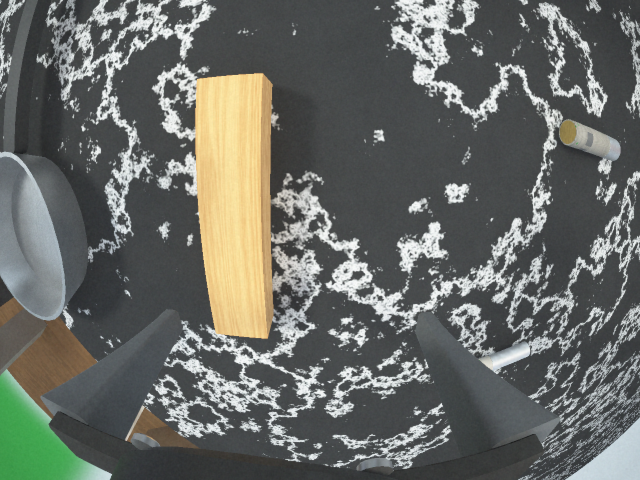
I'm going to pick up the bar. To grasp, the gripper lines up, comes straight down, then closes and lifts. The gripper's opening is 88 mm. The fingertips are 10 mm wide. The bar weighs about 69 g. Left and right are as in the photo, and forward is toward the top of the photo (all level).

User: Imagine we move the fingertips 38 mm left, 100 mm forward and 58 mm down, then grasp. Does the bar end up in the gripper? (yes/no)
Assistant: no
